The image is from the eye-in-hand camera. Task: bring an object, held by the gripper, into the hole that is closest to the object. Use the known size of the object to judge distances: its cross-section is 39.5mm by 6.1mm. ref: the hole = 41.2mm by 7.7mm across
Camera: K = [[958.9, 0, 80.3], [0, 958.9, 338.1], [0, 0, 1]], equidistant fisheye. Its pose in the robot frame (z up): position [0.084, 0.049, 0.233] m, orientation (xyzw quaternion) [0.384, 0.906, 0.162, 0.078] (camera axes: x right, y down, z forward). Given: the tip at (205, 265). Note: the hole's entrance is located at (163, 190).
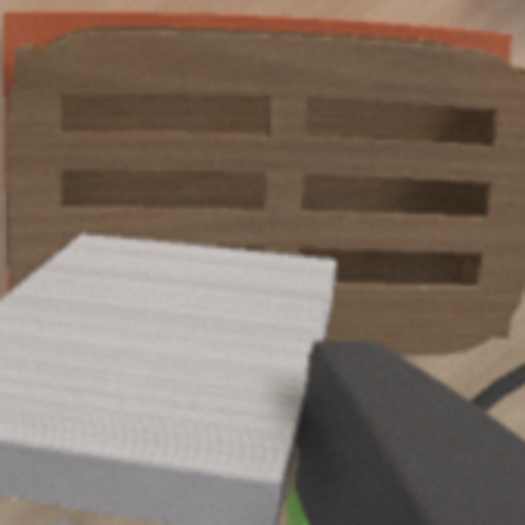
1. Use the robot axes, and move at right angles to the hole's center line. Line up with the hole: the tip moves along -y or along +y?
-y
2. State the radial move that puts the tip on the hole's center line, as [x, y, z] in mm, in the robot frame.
[1.1, -3.3, 0.0]
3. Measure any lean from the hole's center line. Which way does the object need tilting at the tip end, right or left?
Left
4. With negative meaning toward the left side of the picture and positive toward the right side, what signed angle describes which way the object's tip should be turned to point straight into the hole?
-17°
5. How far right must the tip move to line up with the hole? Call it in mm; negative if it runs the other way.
-3.2
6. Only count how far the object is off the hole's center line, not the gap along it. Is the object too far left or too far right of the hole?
right
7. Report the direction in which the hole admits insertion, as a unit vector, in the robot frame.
[0.00, 0.00, -1.00]
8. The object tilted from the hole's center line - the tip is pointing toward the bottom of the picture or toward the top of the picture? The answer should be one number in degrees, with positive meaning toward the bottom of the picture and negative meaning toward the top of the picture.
-1
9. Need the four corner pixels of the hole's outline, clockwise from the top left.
(60, 171), (266, 174), (264, 211), (60, 208)
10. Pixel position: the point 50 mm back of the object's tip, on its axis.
(113, 397)
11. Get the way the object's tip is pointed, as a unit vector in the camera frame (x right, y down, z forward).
[0.31, -0.35, 0.88]
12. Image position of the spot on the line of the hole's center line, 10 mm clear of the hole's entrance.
(167, 201)
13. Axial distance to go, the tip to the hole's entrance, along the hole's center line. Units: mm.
Unclear when looking along the axis: roughly 37 to 57 mm. A look from the side would settle it.
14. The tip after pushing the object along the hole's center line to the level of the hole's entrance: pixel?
(179, 198)
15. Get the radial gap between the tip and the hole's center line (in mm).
3.5 mm
